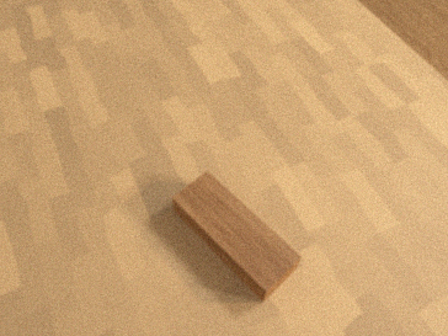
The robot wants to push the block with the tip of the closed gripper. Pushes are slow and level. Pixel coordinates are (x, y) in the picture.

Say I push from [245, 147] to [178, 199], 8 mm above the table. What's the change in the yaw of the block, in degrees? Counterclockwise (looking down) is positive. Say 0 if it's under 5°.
39
